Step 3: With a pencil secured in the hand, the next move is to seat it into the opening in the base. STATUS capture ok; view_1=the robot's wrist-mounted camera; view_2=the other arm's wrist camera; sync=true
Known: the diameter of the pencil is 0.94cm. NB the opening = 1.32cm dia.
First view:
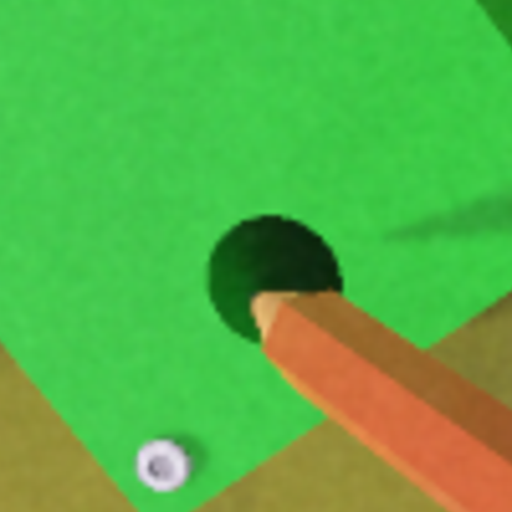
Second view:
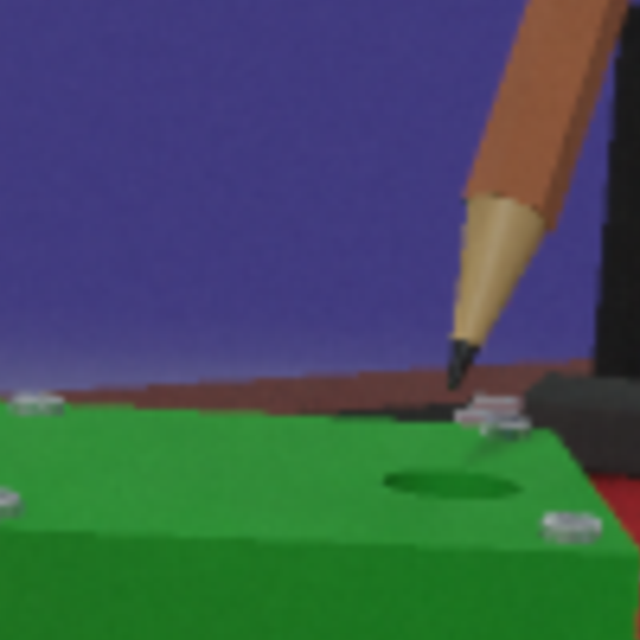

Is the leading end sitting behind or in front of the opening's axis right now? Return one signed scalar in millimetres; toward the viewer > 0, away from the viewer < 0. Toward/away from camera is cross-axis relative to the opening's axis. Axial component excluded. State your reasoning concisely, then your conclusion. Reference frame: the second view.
The second view: leading end at [451, 388], opening at [452, 484]
The first view: leading end at [253, 295], opening at [274, 281]
Let g be the gap along the axis, d the offset away from the second view's camera, and s the offset to the right in the second view
s ≈ -0.6 mm
In the second view it looks 8.9 mm out along the axis: 0.98 g + 0.2 d = 8.9
In the first view it looks 2.3 mm out along the axis: 0.32 g - 0.91 d + 0.26 s = 2.3
Solving: g = 9.0 mm, d = 0.5 mm
Answer: -0.5
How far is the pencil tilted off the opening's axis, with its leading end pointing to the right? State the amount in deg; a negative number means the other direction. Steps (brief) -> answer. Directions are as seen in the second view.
Leading end at [451, 388]
30 mm back along its center line: [544, 107]
If it were straight, that would be at [472, 63]
The difference has a component of 76.4 px to the right
At about 10.66 px/mm, that's 76.4 / 10.66 = 7.2 mm
Its rear end leans asin(7.2 / 30) = 14° that way, so its leading end points to the left
Answer: -14
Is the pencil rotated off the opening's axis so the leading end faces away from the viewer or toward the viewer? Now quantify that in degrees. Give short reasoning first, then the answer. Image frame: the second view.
If it were straight, the pencil would be seen about 81° from end-on
It's seen about 107° from end-on
Its rear end leans 107 - 81 = 26° away from the viewer, so its leading end points toward the viewer
Answer: toward, 26°
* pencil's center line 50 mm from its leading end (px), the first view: [437, 429]
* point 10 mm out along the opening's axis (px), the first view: [250, 306]
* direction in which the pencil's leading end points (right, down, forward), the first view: [-0.49, -0.25, 0.84]
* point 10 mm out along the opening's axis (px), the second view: [459, 379]
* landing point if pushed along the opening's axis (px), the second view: [445, 482]
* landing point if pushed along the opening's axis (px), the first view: [275, 273]
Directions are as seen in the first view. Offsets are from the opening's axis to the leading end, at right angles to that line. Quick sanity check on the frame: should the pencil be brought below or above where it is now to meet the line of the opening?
Below
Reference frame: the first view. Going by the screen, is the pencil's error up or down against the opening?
The error is up on the screen.
